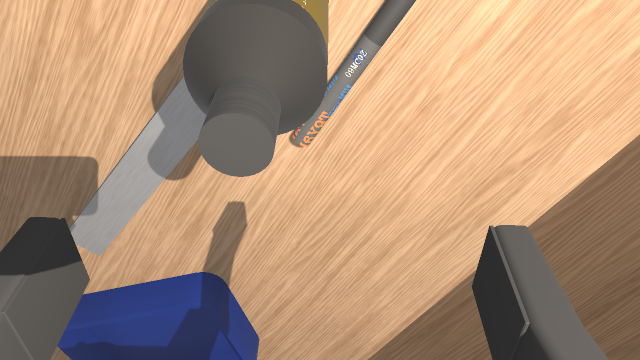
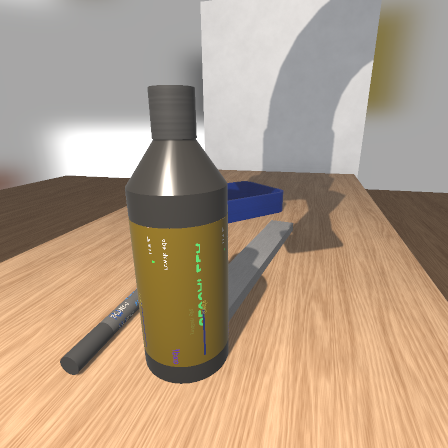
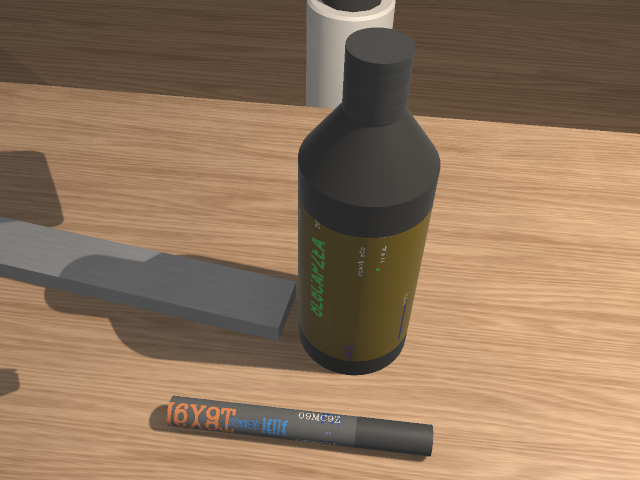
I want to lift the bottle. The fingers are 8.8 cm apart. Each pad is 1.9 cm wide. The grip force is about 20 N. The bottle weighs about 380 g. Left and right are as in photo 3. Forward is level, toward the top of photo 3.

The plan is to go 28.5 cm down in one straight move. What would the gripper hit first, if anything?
The bottle
